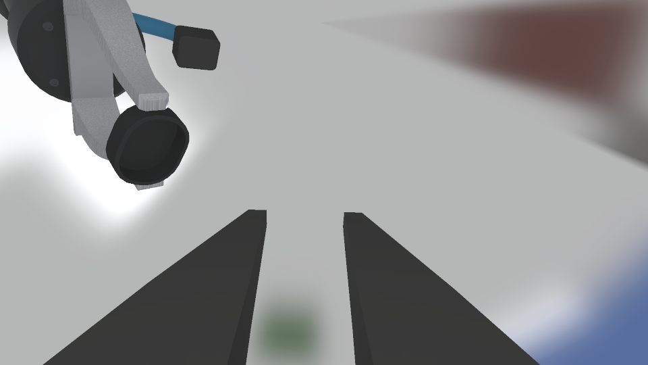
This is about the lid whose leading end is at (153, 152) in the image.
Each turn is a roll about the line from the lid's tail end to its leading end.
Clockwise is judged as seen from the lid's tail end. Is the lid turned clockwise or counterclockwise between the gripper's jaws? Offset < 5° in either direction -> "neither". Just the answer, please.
Counterclockwise
